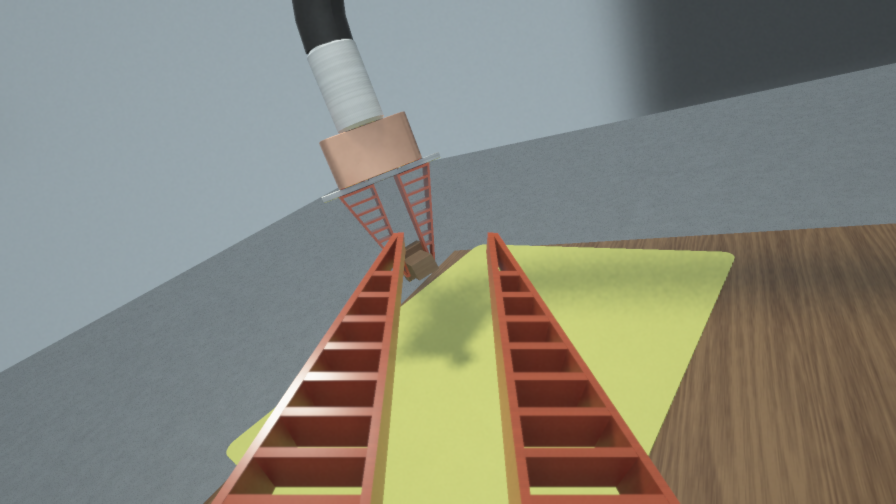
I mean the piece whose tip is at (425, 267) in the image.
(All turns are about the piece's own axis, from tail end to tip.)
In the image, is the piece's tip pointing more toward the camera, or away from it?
Toward

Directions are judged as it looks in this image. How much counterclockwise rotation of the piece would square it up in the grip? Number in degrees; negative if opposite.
-8
